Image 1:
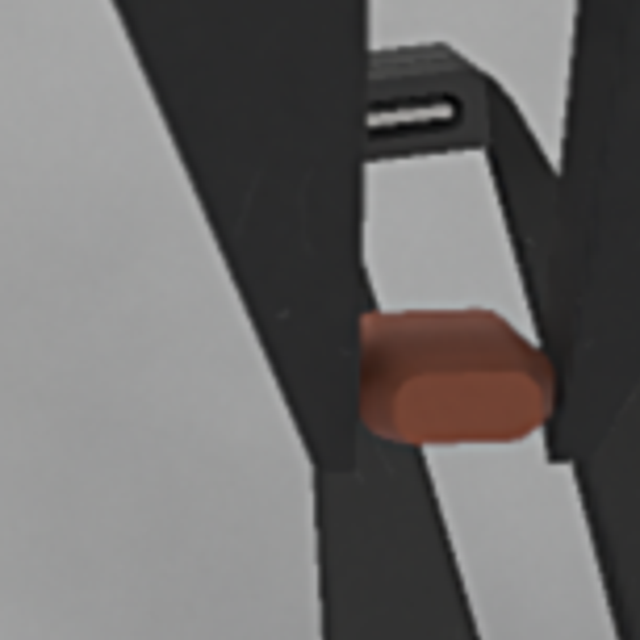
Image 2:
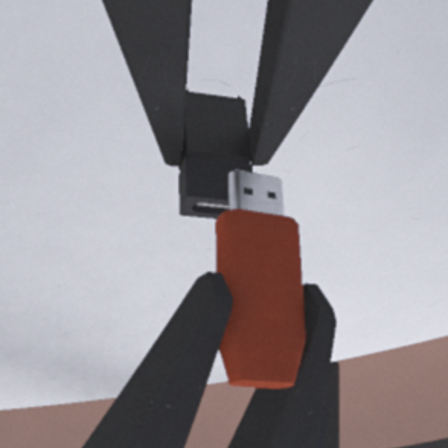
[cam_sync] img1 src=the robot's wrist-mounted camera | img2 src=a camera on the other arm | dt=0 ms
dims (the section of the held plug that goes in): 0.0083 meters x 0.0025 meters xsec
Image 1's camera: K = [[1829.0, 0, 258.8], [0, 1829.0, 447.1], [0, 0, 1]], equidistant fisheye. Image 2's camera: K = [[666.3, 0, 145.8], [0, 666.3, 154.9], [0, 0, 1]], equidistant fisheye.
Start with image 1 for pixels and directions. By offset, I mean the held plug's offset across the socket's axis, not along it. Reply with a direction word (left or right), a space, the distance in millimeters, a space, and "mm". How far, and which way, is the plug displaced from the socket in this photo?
right 1 mm

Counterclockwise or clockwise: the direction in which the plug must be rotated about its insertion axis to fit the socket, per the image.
counterclockwise

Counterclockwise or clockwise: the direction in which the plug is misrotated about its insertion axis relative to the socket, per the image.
clockwise

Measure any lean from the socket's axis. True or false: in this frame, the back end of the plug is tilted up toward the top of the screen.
True

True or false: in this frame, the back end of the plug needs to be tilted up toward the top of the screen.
False

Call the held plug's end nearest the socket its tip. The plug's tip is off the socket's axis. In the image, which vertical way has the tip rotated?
Down

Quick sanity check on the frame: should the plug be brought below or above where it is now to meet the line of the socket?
Above
